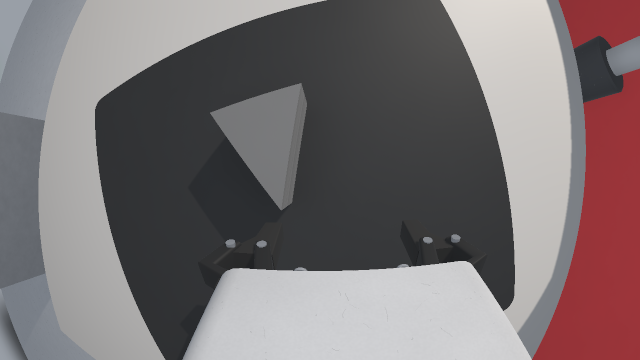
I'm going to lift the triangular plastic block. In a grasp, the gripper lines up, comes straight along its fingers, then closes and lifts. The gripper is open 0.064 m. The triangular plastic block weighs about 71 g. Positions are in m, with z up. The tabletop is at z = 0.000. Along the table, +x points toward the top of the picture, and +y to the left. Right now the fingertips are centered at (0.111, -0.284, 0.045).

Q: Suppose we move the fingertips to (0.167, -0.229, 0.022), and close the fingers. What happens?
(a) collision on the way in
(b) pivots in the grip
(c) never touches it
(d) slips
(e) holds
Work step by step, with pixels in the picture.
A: Open fingertips: (209, 137) and (303, 132)
Their height above the table: 0.022 m
Way in: clear.
The fingers overlap it by 0.023 m from their tips.
Width at the pads: 0.047 m
Once gripped, the pads press on it about 25° from head-on.
Weight: about 71 g
Center of mass: (270, 138)
The pads can hold that.
Answer: e
